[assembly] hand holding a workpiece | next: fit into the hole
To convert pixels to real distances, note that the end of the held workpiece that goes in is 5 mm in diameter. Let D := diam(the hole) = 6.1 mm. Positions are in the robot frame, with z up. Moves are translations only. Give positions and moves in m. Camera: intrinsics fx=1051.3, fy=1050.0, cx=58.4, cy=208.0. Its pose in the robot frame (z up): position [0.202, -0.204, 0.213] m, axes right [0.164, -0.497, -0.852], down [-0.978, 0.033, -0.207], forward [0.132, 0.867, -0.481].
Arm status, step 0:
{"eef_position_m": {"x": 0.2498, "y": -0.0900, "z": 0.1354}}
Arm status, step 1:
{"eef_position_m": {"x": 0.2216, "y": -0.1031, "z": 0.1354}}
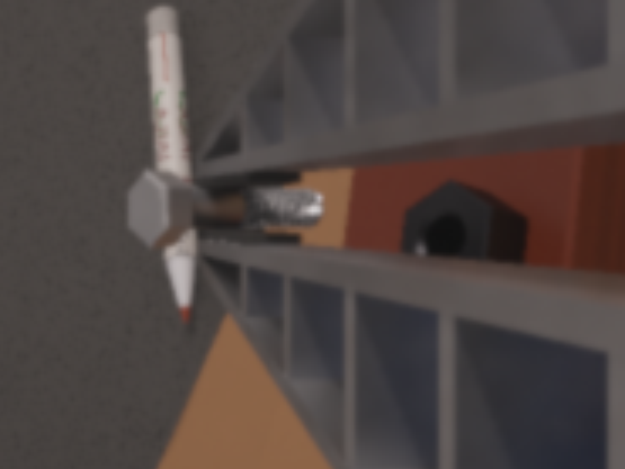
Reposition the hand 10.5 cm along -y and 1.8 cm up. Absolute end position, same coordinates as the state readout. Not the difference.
{"x": 0.2216, "y": -0.2081, "z": 0.1534}
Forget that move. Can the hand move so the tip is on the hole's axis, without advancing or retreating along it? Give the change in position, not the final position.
{"x": -0.0018, "y": -0.0116, "z": 0.0000}
